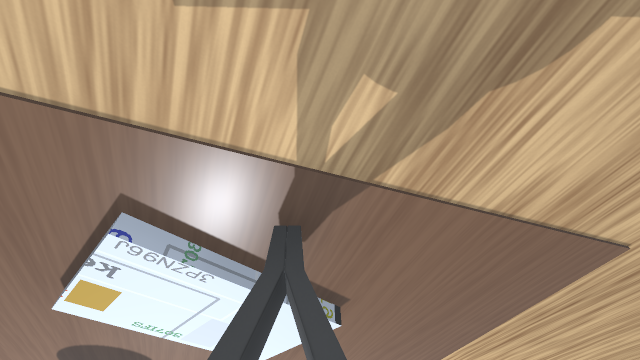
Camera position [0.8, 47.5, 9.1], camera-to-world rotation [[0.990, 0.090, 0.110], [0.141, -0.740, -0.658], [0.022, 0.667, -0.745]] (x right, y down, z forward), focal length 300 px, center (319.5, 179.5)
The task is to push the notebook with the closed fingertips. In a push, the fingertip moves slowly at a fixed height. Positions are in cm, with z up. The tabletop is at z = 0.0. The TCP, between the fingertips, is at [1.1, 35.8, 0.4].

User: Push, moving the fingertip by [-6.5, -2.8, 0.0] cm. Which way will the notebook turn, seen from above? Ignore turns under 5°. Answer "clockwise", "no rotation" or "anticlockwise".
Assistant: anticlockwise
